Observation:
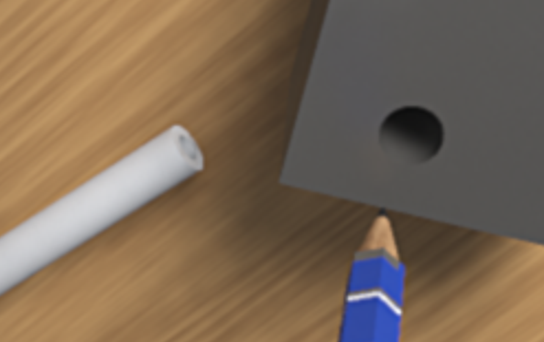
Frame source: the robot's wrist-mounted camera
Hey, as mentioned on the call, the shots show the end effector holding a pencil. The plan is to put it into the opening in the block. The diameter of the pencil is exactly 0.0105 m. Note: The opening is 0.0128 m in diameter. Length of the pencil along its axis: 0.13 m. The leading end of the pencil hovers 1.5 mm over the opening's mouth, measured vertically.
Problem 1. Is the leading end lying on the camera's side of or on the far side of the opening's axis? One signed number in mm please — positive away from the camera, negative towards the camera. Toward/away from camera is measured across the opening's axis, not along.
14.8
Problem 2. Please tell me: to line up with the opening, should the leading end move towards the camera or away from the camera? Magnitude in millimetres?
14.8 mm towards
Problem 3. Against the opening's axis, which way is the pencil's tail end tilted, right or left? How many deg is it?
5° left
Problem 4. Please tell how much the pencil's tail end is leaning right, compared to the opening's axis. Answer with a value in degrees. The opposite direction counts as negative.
-5
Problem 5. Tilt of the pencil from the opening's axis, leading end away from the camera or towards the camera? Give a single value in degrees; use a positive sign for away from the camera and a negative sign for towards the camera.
1
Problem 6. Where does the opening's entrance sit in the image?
(411, 135)
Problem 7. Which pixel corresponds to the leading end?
(383, 209)
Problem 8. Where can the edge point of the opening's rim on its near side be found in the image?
(408, 105)
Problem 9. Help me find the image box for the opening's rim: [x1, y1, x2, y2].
[378, 105, 444, 164]
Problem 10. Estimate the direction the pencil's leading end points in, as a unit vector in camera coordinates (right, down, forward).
[0.09, -0.35, 0.93]
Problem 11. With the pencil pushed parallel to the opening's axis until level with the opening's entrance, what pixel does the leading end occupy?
(382, 205)
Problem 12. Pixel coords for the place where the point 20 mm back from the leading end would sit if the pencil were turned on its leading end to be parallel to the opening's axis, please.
(386, 265)
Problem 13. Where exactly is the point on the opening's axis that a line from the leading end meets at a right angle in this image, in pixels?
(411, 139)
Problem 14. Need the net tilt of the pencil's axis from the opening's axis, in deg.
5
